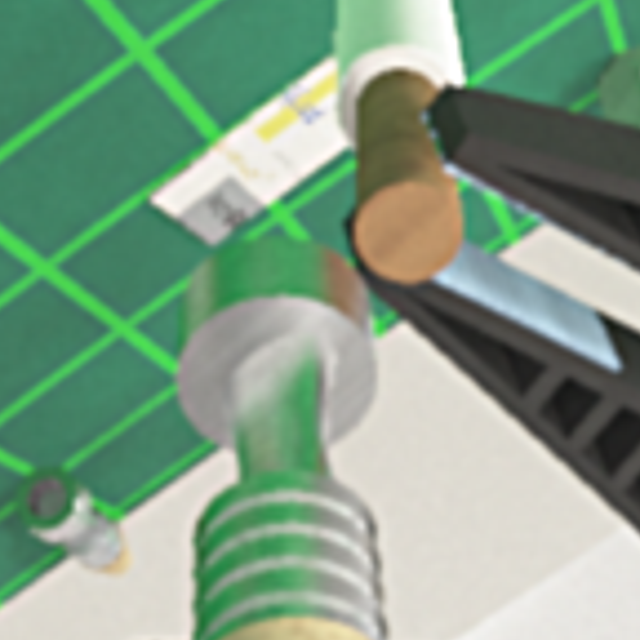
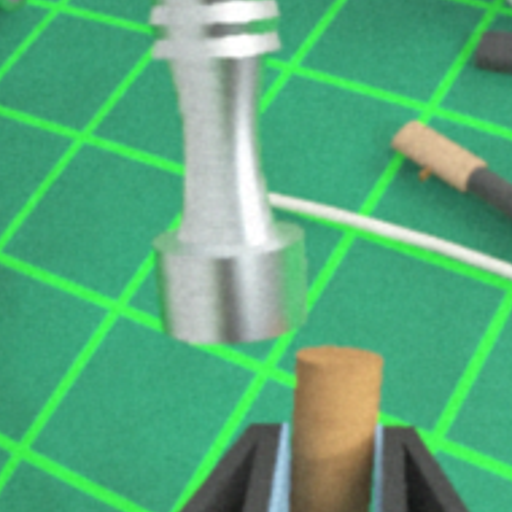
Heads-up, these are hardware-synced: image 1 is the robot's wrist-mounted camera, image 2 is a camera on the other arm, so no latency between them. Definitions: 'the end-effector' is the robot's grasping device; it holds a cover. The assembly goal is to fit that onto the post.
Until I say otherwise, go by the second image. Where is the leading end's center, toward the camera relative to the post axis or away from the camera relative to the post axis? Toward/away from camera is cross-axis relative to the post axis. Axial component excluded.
away
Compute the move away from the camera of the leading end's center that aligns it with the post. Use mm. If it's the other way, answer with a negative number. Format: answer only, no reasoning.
-8.6
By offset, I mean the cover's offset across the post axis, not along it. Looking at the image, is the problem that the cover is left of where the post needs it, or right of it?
It's left of it.
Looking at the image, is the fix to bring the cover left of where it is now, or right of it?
The fix is to bring it right.
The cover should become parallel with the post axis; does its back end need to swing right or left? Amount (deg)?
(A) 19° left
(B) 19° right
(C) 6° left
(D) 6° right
D
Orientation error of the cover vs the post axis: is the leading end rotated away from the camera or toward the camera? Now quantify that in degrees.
8° away
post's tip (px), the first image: (409, 232)
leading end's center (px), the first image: (274, 315)
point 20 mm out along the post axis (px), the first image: (414, 308)
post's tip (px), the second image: (339, 356)
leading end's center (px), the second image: (233, 320)
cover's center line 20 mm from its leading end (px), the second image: (224, 184)
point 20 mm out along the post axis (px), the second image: (349, 211)
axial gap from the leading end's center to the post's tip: 2.5 mm
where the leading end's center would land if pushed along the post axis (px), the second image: (233, 337)
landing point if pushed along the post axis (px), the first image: (275, 306)
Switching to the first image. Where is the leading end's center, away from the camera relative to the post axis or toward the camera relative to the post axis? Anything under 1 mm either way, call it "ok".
away
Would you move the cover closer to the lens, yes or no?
Yes
